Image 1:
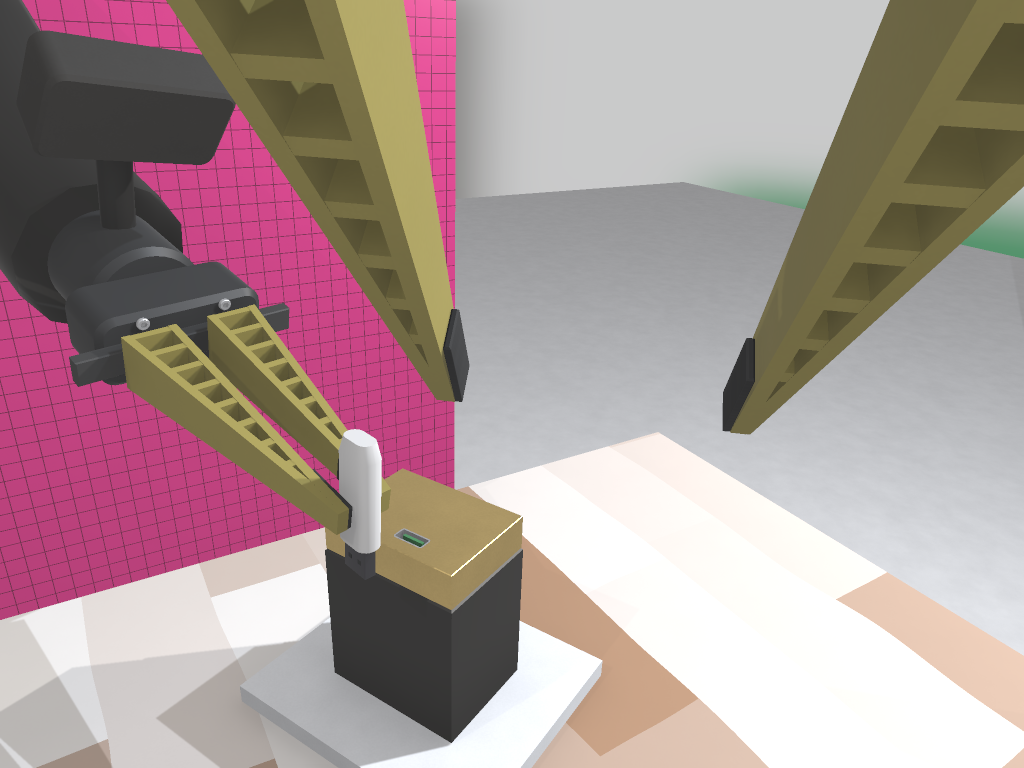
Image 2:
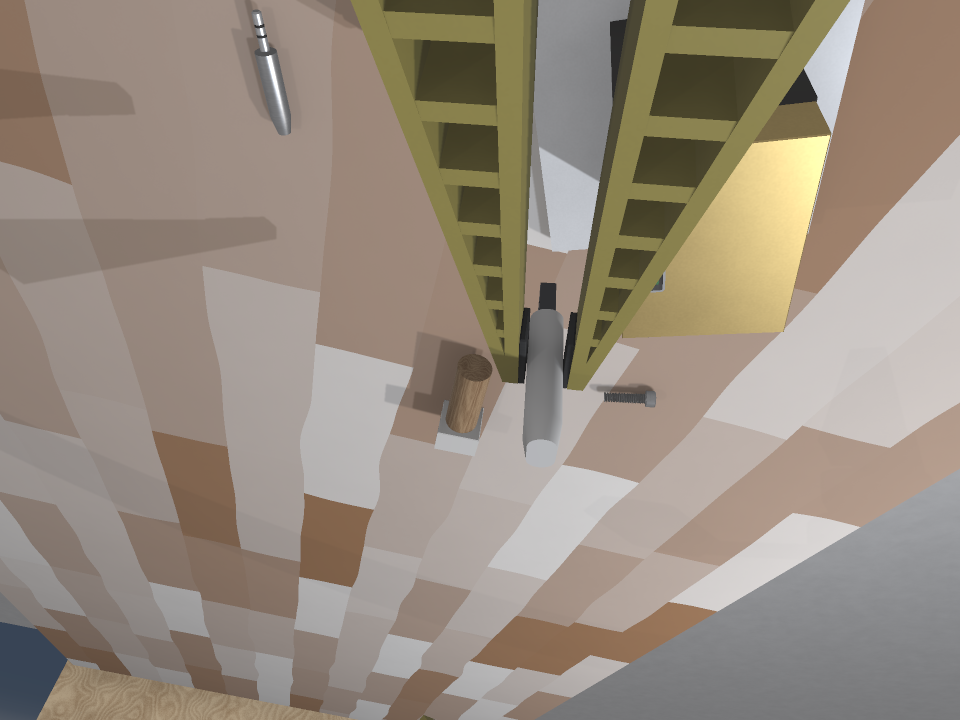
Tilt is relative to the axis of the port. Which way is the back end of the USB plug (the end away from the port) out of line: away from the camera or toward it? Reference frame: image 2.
Away from the camera

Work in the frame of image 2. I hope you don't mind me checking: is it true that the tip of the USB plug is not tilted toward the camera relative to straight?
No

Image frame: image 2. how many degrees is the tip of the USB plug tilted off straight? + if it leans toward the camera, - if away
+3°

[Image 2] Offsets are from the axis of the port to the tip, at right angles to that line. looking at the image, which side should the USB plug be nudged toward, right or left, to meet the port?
right

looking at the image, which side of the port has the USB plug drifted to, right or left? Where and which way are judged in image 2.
left

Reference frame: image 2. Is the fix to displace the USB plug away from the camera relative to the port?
No

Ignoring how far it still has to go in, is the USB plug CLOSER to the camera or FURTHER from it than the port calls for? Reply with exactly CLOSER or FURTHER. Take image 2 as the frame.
FURTHER

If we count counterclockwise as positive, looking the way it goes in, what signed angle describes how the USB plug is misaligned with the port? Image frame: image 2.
-10°

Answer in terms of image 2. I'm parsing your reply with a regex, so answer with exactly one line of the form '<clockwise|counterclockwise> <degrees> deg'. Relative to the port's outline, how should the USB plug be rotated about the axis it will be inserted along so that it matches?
counterclockwise 10 deg

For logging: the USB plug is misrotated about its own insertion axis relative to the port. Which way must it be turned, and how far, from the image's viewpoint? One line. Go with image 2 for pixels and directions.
counterclockwise 10 degrees
